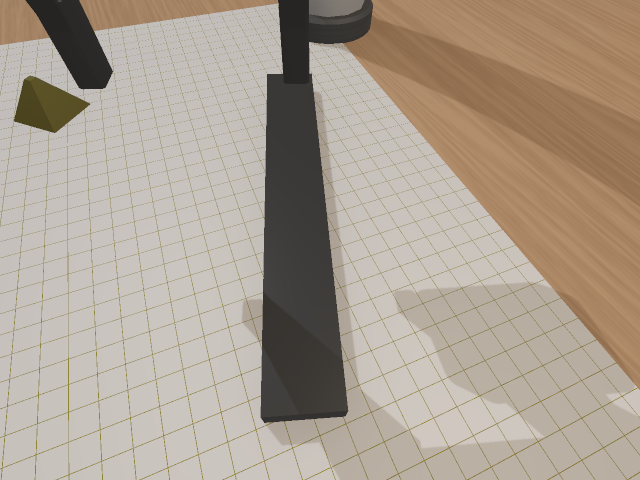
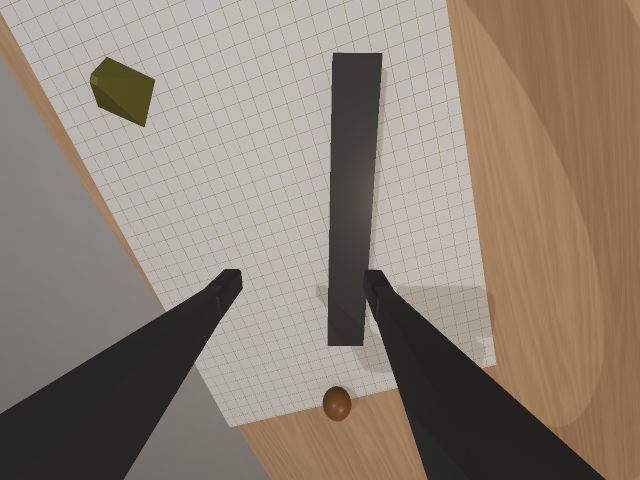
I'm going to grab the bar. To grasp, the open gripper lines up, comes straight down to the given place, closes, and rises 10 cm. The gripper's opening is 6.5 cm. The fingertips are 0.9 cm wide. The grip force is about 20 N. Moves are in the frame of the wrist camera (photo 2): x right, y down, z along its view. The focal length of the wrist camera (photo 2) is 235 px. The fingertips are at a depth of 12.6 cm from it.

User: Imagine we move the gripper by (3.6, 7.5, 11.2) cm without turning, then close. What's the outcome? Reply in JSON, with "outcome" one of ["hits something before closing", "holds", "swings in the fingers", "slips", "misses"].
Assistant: {"outcome": "holds"}

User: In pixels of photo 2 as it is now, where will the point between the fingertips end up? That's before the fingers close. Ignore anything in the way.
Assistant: (346, 334)

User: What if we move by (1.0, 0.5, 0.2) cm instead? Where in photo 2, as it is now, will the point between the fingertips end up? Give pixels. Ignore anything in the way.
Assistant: (320, 289)

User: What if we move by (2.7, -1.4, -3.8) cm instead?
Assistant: (366, 258)

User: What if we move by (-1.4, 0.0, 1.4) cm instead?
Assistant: (280, 275)

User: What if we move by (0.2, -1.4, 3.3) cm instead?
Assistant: (308, 250)
